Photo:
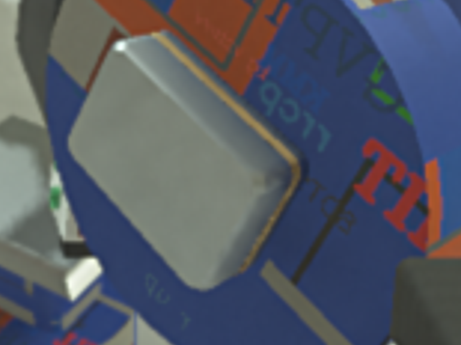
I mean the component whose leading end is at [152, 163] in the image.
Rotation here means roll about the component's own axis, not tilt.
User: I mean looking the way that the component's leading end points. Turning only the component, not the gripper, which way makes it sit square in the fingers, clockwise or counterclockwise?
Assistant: clockwise

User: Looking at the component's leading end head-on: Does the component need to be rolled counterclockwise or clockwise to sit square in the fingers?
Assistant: counterclockwise

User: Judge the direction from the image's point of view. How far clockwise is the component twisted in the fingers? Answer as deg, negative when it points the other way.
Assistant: 20
